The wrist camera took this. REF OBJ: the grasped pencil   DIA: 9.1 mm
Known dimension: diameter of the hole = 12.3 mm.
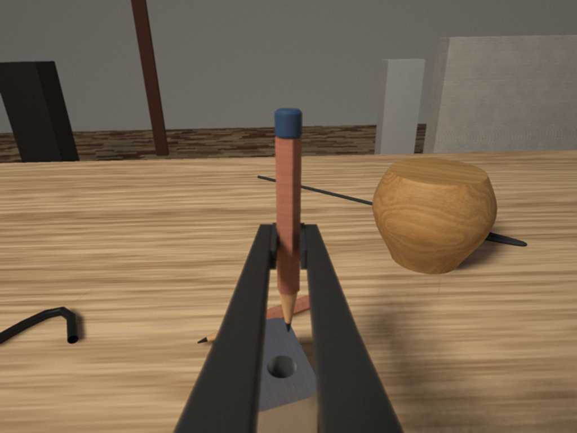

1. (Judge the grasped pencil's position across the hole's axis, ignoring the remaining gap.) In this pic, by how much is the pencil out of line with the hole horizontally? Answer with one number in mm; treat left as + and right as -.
-3 mm
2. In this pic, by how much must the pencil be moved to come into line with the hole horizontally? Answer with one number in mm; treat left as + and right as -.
+3 mm
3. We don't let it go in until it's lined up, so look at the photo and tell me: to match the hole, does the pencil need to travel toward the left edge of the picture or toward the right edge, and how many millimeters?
Toward the left edge, 3 mm
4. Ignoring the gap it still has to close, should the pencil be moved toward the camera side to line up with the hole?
Yes
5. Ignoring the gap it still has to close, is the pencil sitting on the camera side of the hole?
No
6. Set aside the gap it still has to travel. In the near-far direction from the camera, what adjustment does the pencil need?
Move it nearer the camera.
